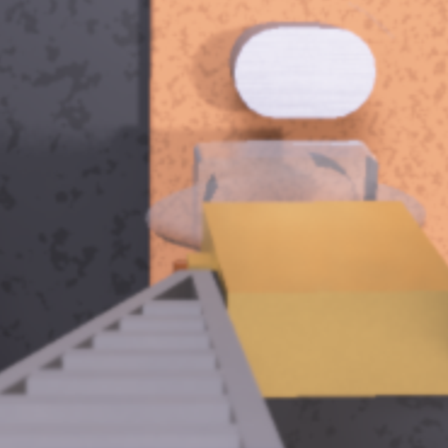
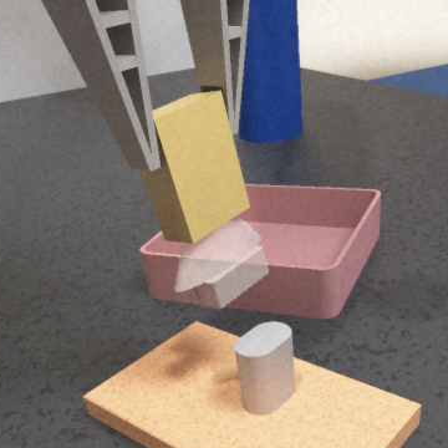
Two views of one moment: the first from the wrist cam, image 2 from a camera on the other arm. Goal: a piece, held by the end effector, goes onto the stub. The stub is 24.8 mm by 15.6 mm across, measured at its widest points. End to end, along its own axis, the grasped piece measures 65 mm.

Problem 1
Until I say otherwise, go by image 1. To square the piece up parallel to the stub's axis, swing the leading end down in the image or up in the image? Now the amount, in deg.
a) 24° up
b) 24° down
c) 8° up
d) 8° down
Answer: d
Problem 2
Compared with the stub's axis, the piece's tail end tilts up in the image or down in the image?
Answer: down
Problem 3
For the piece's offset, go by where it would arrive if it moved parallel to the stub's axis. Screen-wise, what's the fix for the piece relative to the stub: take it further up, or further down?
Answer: Take it further up on the screen.
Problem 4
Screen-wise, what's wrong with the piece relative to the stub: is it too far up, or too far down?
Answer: It's too far down on the screen.
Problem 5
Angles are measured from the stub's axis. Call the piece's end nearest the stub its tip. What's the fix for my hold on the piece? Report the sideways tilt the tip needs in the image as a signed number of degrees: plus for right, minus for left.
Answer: 4°
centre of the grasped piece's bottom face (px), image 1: (278,198)
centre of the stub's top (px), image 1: (305,73)
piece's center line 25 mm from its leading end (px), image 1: (299,245)
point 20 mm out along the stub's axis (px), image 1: (316,82)
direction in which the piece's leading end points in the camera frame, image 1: [-0.04, -0.36, 0.93]
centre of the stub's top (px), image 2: (263,338)
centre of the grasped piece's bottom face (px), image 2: (227,287)
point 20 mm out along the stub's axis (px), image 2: (258,290)
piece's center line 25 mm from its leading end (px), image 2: (208,225)
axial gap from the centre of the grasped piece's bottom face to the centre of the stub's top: 14 mm
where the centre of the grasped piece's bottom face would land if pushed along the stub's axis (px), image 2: (231,317)
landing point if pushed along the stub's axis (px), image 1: (272,186)
